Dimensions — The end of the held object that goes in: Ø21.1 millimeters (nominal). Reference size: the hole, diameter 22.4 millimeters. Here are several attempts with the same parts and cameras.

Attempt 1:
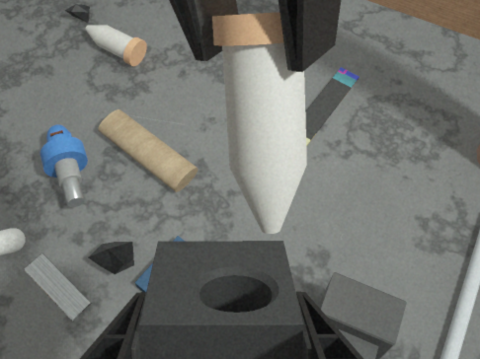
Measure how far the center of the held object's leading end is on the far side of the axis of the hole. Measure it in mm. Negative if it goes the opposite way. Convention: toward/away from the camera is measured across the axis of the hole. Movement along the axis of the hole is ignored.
-7.3
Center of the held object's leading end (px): (270, 230)
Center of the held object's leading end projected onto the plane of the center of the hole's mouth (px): (269, 302)

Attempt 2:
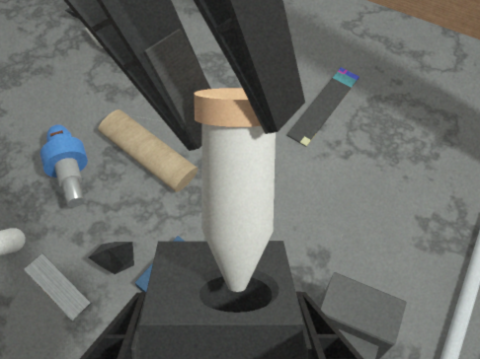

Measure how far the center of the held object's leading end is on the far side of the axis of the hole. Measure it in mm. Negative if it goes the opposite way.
-0.4
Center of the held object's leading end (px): (236, 287)
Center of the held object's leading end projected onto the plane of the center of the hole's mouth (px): (236, 288)

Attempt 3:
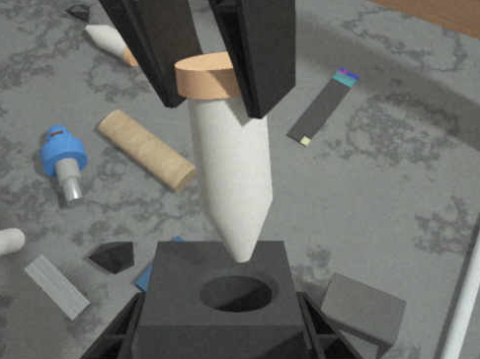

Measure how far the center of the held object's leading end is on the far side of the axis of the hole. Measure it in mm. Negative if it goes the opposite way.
-1.3
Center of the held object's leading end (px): (241, 257)
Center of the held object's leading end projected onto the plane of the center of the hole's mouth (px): (241, 290)

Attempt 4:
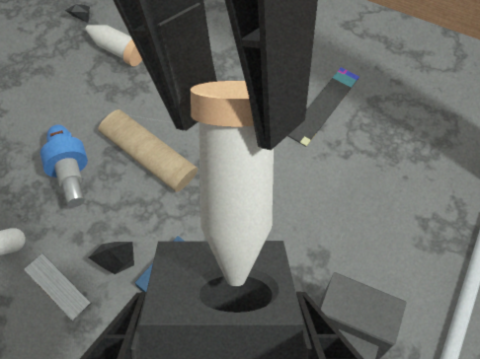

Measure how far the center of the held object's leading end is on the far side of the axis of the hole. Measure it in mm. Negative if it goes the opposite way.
0.0
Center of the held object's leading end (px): (235, 281)
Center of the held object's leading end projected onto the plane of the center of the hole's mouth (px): (235, 288)

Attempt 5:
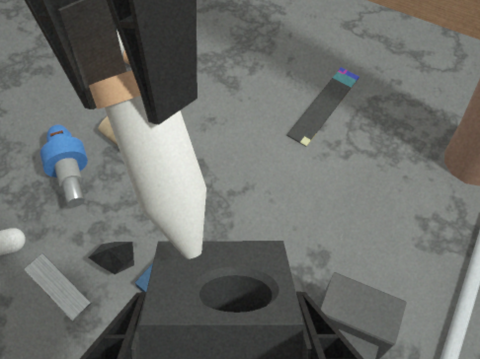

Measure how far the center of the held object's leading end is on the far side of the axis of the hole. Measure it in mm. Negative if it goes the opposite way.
6.2
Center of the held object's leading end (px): (193, 255)
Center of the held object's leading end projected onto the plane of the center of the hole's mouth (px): (194, 278)

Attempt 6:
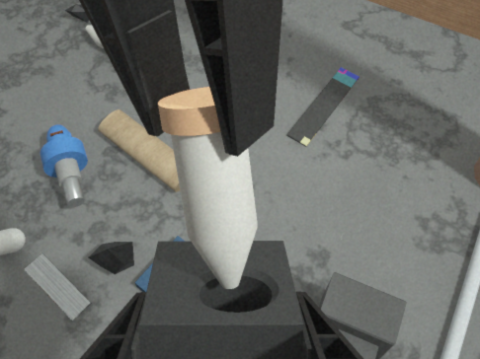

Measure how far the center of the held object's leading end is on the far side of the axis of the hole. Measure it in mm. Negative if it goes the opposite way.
1.3
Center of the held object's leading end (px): (230, 284)
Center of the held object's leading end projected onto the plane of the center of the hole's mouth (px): (230, 285)

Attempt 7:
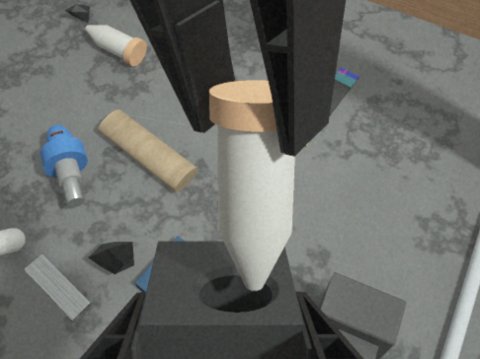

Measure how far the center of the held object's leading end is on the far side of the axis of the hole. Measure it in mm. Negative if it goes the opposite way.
-3.3
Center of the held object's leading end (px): (254, 285)
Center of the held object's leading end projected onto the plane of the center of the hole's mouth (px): (253, 294)

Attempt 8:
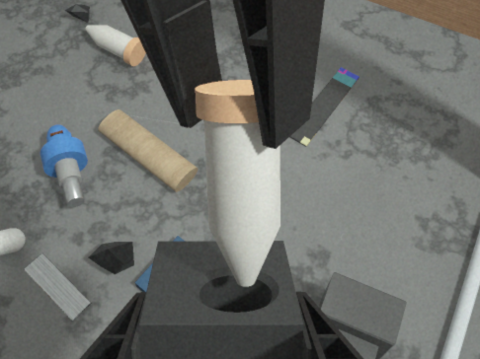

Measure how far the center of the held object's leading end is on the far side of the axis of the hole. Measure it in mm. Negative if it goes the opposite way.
-1.2
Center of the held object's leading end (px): (245, 282)
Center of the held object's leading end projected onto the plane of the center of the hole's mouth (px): (245, 290)
